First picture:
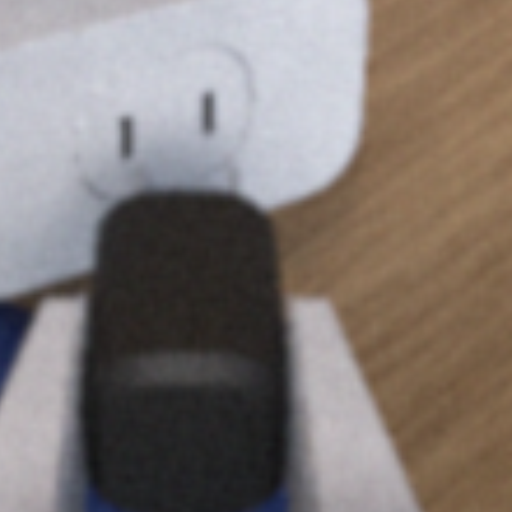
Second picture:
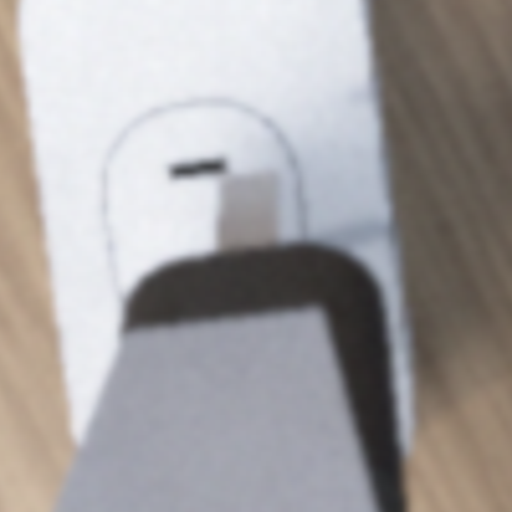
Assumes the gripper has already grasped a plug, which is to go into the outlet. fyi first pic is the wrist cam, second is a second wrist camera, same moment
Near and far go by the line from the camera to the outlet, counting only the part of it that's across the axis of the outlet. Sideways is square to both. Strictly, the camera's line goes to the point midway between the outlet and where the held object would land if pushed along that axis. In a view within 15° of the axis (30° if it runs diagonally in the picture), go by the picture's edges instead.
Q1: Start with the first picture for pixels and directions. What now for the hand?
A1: Tilt the plug's back end 24° toward the top of the picture and 18° away from the viewer, pivoting on its tip. Shift the plug 4 mm toward the top of the picture and 5 mm toward the viewer. Then slide it straight in.
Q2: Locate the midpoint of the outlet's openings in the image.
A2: (167, 125)
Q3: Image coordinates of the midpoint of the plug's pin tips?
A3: (186, 182)
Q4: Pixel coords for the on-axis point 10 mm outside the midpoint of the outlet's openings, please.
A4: (204, 159)
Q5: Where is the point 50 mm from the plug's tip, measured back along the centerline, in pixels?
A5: (186, 448)
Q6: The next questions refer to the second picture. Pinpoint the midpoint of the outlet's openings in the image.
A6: (205, 225)
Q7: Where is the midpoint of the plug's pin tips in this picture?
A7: (257, 225)
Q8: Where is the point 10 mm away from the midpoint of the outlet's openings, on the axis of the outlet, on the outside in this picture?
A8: (193, 235)
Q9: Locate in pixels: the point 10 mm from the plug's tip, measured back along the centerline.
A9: (257, 281)
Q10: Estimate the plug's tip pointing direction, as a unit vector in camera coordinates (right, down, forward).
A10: [0.00, -0.52, 0.85]
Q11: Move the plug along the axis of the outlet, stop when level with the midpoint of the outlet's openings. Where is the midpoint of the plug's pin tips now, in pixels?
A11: (261, 220)
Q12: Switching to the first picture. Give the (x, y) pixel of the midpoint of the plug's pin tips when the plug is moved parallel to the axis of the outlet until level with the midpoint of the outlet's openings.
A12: (166, 163)
